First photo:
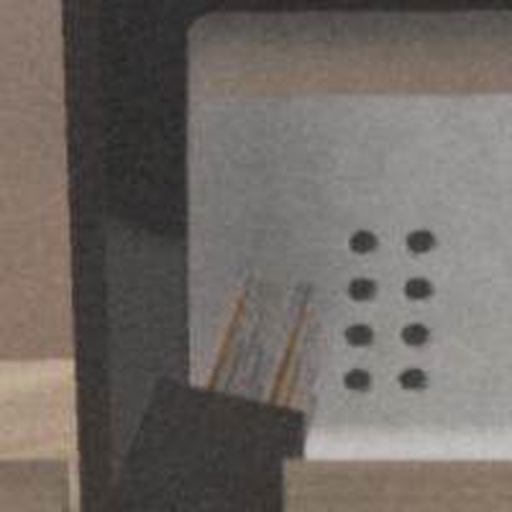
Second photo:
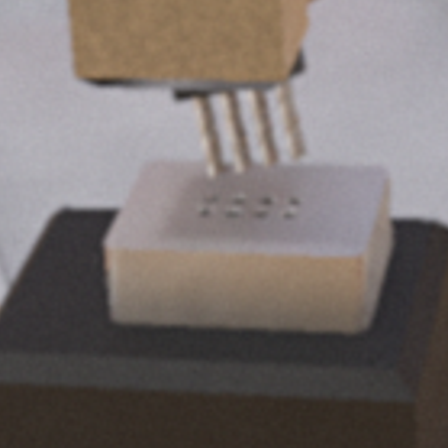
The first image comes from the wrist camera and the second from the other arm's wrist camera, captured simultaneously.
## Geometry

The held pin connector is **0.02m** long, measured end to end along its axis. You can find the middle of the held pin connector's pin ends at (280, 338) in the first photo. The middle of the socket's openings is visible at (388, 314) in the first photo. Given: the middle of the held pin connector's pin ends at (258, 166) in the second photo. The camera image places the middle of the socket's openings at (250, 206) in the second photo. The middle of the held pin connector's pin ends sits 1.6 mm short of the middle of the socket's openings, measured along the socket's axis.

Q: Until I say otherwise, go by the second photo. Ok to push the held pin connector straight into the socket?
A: Not yet. Swing the held pin connector's tail end 9 degrees to the right and 20 degrees nearer to the camera, pivoting on its tip. Shift the held pin connector 1.0 mm to the left and 4.8 mm nearer to the camera. Then guide it straight in.
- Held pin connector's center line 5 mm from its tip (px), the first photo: (250, 430)
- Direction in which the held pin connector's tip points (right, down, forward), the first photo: [0.29, -0.60, 0.74]
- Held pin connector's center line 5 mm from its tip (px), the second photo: (246, 111)
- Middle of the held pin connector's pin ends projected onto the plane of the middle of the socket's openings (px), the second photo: (259, 181)
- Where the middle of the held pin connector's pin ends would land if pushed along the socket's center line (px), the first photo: (279, 315)
